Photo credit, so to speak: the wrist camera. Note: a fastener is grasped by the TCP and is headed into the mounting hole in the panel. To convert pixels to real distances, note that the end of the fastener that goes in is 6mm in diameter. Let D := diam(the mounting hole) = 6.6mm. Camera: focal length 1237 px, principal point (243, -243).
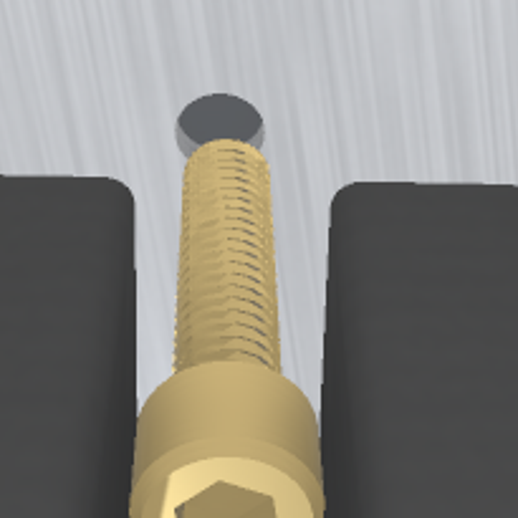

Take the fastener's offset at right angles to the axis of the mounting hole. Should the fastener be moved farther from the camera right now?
Yes
